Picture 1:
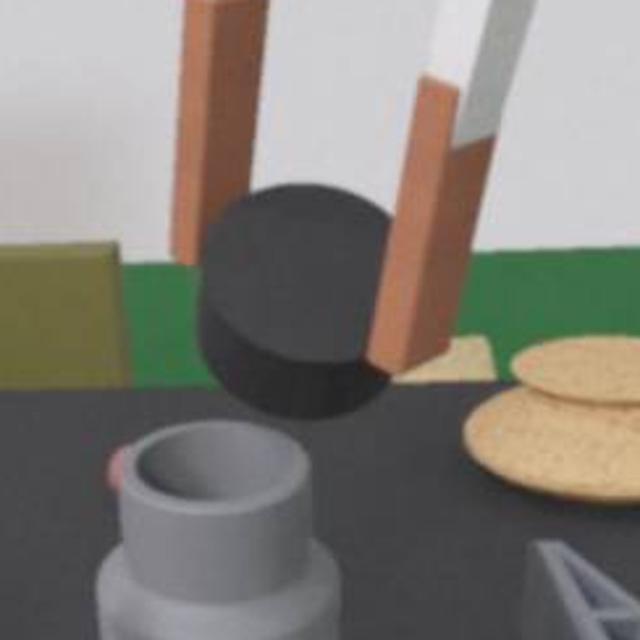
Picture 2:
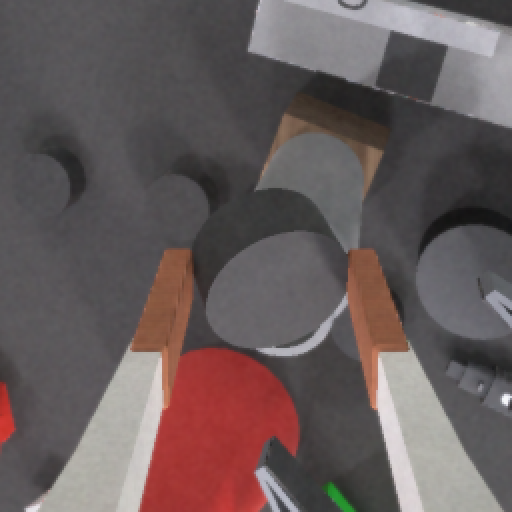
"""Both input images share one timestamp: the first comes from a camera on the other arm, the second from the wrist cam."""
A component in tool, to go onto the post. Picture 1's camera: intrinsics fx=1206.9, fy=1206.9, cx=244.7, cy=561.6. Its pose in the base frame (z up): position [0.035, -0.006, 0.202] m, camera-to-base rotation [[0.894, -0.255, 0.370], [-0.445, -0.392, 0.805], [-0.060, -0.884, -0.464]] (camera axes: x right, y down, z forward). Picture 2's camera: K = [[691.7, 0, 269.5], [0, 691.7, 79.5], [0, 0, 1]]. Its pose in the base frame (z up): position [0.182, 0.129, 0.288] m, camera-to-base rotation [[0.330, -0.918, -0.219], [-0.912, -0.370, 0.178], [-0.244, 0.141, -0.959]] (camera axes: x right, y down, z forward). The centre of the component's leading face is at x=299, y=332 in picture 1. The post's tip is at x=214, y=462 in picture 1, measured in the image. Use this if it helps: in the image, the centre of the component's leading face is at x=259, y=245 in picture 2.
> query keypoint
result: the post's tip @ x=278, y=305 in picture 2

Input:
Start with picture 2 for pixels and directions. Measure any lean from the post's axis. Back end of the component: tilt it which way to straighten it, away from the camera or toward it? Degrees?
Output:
Toward the camera, 9.7°

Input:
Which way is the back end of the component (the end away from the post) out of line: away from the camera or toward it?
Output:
Away from the camera

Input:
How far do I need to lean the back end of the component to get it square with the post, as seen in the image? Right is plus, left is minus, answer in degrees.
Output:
-31.1°

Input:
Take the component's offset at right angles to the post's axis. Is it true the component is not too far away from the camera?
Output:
Yes

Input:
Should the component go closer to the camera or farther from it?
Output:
Farther
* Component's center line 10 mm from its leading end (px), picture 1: x=309, y=289
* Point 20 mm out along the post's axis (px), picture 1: x=209, y=326
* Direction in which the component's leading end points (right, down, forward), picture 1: [-0.10, 0.43, 0.90]
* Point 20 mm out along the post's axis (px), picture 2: x=264, y=352
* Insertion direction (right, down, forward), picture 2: [0.16, -0.18, 0.97]
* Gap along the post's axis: 12 mm
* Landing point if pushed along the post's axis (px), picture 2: x=268, y=224
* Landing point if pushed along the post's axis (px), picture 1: x=298, y=409

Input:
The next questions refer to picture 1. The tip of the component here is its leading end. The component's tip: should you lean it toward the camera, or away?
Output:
toward

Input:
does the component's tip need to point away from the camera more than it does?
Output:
no
